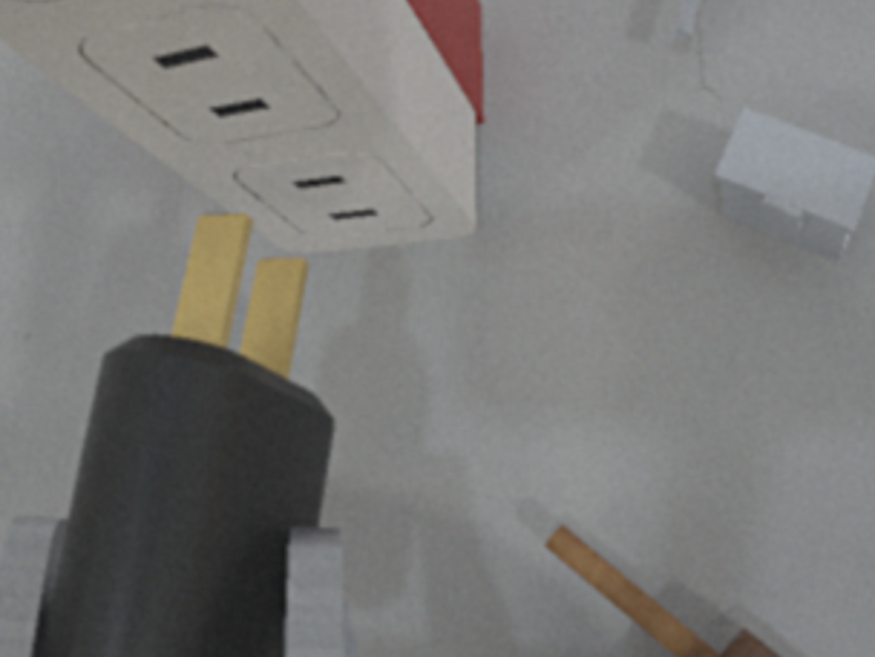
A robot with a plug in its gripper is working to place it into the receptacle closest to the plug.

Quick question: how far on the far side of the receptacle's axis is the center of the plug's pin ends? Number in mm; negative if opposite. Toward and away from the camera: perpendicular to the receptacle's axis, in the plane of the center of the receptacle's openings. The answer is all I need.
1.6
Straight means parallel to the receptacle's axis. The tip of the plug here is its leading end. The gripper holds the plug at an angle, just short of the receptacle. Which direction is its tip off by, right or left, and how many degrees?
Right, 6 degrees
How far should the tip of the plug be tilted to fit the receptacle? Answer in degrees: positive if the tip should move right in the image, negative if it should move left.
-6°
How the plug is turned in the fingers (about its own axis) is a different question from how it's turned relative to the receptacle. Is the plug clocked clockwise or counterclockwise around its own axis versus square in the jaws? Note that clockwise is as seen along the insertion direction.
Counterclockwise
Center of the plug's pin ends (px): [256, 238]
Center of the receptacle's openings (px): [213, 83]
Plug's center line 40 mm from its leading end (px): [187, 596]
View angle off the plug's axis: 70 deg
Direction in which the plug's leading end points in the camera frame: [0.15, -0.92, 0.36]
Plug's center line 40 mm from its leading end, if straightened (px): [228, 602]
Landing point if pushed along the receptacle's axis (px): [270, 96]
